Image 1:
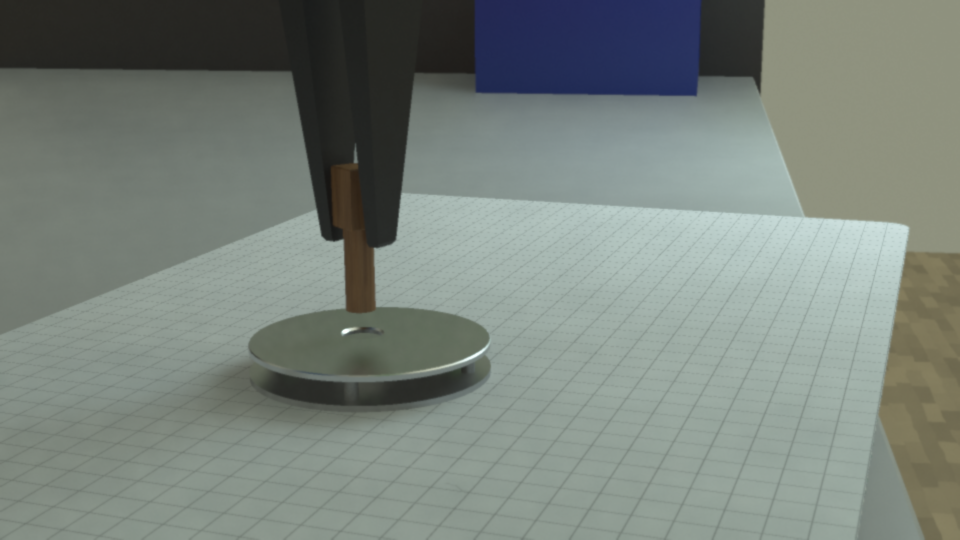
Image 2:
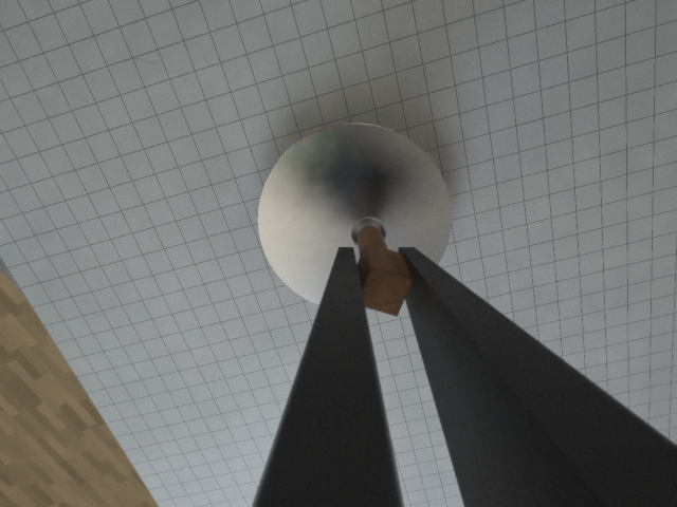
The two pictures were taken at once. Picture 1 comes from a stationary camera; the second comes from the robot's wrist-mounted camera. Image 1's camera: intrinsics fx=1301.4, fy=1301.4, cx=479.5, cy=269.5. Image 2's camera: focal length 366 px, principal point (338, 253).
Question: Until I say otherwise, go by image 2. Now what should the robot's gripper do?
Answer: It's lined up and straight, so guide it straight in.

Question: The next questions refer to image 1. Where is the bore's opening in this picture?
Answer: (362, 332)

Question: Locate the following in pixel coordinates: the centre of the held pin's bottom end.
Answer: (360, 309)

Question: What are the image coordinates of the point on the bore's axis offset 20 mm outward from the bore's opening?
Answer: (361, 280)

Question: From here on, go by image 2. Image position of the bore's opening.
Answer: (368, 234)

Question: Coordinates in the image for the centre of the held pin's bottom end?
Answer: (369, 238)

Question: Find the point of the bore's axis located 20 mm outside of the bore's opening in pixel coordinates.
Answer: (372, 248)

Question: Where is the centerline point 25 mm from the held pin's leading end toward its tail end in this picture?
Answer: (375, 258)

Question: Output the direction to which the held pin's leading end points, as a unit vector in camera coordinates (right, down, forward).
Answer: [0.00, -0.34, 0.94]

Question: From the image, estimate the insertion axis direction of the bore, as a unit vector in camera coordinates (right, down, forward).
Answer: [0.01, -0.34, 0.94]

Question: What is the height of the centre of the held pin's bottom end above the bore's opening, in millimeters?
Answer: 9.3

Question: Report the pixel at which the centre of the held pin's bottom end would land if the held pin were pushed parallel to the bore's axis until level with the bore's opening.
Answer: (368, 231)

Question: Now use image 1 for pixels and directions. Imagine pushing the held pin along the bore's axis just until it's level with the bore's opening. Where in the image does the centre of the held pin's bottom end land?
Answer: (361, 333)
